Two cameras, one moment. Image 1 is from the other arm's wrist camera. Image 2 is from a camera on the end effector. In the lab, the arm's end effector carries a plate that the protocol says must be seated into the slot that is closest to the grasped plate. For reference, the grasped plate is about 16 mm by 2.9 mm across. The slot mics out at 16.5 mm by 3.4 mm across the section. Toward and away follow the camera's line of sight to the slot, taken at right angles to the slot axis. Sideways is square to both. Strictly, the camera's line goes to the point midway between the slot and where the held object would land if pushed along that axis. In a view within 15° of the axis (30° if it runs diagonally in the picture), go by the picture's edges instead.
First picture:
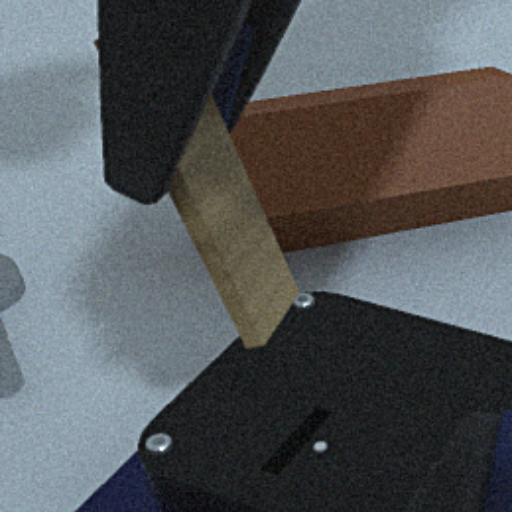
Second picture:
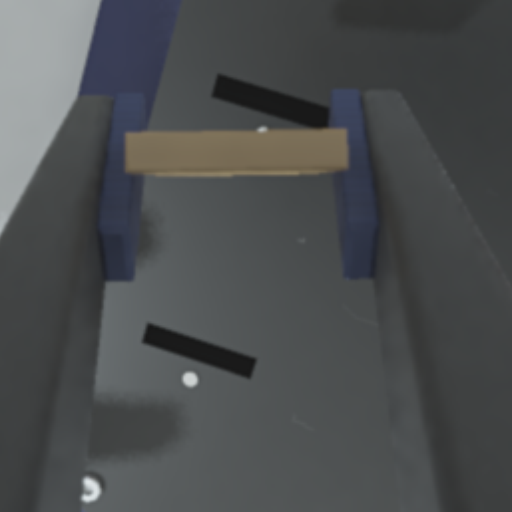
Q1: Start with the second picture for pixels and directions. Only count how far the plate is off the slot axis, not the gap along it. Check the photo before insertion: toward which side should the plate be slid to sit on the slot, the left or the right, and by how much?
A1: The right, 1 mm
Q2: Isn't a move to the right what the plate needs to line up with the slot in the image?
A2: Yes
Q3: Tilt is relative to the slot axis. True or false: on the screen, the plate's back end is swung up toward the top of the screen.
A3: True
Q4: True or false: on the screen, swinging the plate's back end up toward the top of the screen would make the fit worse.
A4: True
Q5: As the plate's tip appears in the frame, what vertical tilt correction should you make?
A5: Tip tilted up
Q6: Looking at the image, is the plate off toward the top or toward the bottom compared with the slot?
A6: It's off toward the bottom of the image.
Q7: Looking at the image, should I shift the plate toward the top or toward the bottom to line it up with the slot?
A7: Shift it toward the top of the image.
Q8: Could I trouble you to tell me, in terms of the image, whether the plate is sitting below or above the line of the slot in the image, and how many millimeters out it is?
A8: Below, 2 mm
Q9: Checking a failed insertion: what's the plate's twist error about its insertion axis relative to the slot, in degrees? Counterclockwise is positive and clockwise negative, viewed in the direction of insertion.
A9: 18°
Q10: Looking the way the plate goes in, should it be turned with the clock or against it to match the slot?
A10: With it
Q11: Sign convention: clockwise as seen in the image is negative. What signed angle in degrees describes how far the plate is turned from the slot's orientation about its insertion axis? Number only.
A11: 18
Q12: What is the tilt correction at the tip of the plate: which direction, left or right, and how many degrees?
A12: Right, 8°
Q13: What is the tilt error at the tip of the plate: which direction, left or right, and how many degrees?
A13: Left, 8°
